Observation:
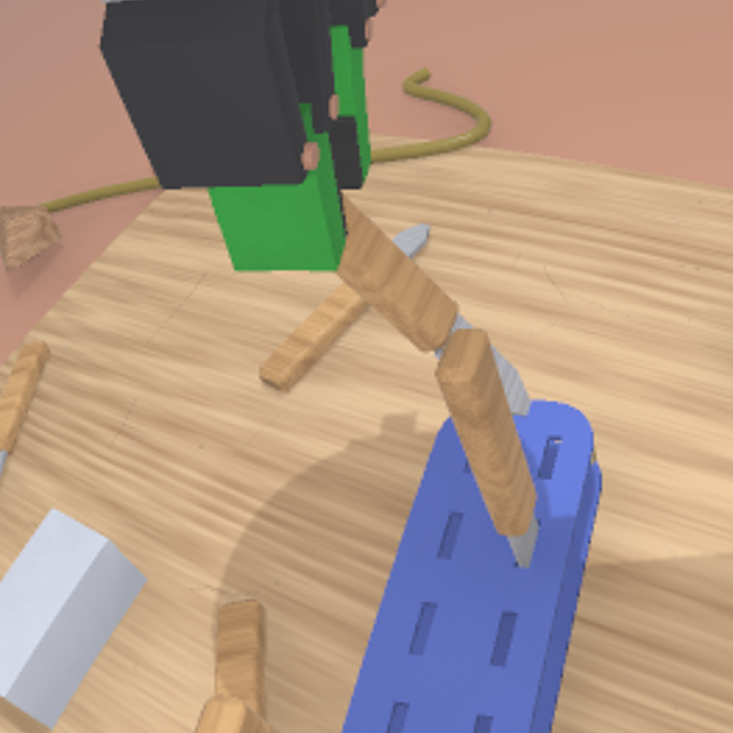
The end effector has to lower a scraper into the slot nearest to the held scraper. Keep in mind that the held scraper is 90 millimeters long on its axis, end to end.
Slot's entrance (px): (549, 457)
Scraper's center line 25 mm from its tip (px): (462, 349)
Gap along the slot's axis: 19.9 mm
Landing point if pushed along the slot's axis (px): (540, 456)
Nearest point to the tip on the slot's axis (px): (536, 410)
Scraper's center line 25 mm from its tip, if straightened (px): (508, 340)
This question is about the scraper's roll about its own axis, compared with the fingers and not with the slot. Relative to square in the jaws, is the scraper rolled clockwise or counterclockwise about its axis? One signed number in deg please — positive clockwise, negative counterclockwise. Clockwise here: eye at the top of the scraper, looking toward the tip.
11
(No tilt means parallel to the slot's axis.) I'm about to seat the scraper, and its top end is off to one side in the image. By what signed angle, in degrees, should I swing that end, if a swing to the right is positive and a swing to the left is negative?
26°
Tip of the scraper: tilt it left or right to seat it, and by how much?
Left by 26°
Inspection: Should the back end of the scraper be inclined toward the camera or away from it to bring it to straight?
The back end should be inclined 12° toward the camera.
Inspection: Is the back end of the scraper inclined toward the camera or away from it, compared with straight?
The back end is inclined 12° away from the camera.
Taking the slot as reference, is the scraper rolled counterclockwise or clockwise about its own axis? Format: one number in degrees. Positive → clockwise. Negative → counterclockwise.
3
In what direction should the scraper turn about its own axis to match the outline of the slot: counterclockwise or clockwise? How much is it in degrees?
3 degrees counterclockwise
